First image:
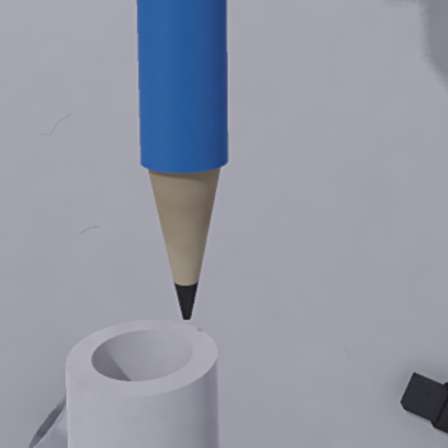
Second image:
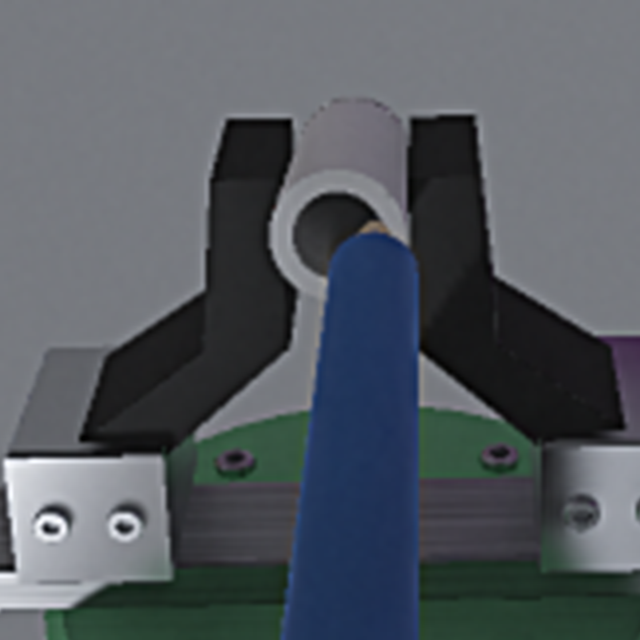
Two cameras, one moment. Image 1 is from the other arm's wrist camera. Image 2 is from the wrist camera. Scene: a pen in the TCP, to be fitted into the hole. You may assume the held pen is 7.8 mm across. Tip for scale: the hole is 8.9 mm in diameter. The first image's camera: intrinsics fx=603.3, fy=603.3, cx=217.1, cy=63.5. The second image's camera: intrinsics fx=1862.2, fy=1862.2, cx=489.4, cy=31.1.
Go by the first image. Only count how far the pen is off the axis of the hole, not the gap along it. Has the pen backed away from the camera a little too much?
Yes
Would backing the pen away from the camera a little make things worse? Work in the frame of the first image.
Yes
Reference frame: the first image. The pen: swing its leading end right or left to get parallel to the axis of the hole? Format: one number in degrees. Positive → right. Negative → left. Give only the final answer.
0
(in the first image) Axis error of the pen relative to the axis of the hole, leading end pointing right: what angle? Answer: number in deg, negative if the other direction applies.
0
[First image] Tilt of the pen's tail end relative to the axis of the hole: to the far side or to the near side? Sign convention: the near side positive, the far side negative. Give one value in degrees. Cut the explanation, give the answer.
4
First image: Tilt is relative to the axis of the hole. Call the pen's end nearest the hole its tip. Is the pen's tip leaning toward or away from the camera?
It's leaning away from the camera.
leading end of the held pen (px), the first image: (186, 317)
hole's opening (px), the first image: (142, 353)
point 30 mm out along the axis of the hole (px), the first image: (133, 10)
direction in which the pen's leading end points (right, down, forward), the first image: [0.01, 1.00, 0.10]
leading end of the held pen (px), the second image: (376, 219)
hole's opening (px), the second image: (337, 235)
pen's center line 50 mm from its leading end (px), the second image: (361, 452)
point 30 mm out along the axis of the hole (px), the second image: (318, 333)
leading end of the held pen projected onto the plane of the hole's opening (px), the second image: (377, 214)
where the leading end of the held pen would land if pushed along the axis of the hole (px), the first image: (187, 340)
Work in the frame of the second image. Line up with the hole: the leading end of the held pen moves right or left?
left
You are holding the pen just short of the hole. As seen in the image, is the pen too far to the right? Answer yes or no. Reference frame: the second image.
Yes
